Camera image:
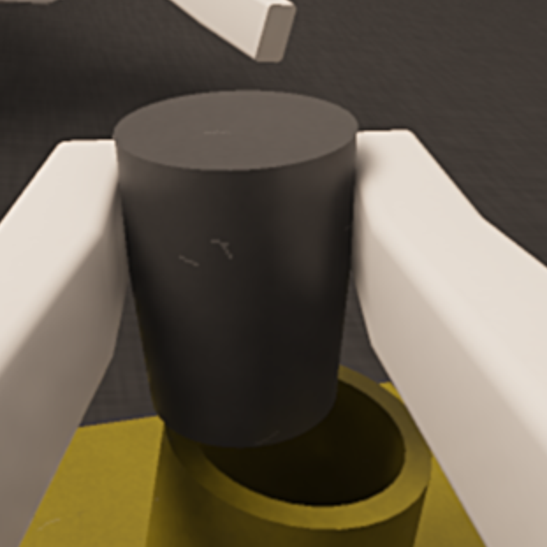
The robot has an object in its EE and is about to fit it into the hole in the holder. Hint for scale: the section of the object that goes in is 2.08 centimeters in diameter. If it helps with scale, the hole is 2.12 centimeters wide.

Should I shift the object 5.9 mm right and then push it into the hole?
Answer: Not yet. Swing the object's top 10° right, pivoting on its bottom. Then make that move, and push it straight in.
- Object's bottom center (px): [244, 388]
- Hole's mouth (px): [298, 429]
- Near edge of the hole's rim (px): [288, 503]
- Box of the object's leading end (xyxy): [151, 340, 335, 446]
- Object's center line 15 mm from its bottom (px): [239, 247]
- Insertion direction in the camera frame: [-0.16, 0.95, 0.26]
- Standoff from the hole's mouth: 3.2 mm
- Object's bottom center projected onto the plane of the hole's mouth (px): [239, 416]
